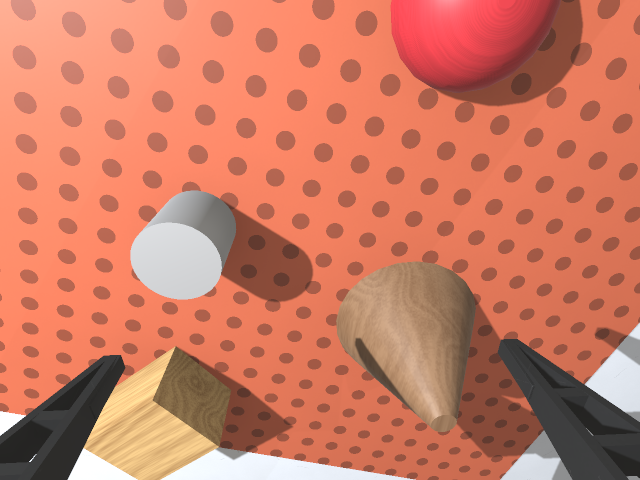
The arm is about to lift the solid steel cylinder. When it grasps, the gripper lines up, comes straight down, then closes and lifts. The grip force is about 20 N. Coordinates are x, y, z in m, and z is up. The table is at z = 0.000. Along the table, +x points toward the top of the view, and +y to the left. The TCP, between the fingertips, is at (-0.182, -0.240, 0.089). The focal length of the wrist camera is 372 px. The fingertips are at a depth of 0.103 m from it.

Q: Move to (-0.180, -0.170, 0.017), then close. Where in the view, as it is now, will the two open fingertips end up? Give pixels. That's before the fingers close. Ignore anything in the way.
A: (31, 240) and (269, 232)

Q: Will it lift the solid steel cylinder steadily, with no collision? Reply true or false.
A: true

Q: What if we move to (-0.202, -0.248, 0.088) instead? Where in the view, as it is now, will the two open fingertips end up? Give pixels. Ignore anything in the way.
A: (167, 406) and (507, 391)

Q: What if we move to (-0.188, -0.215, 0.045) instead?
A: (110, 289) and (380, 279)

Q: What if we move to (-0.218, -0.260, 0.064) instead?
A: (228, 382) and (499, 370)

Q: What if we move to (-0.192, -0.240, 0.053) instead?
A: (172, 307) and (448, 297)

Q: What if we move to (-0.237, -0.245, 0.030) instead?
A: (212, 356) and (426, 347)
